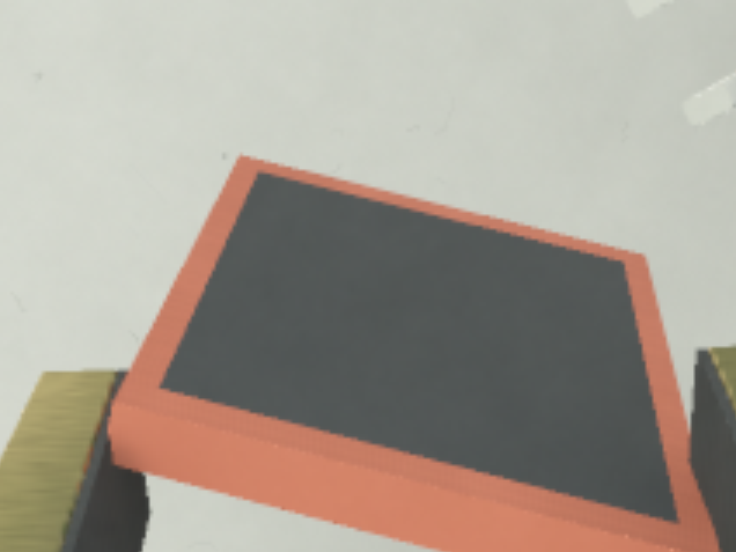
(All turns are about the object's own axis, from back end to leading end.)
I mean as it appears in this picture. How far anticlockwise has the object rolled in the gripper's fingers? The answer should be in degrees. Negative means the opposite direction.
-16
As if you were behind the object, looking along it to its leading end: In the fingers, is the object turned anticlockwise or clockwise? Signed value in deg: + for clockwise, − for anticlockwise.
+16
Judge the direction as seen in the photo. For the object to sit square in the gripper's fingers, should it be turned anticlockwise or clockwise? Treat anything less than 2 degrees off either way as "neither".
anticlockwise
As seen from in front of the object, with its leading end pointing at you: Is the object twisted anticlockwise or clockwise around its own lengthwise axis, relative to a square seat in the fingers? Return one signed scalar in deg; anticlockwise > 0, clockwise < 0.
+16
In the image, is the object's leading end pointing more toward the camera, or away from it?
away
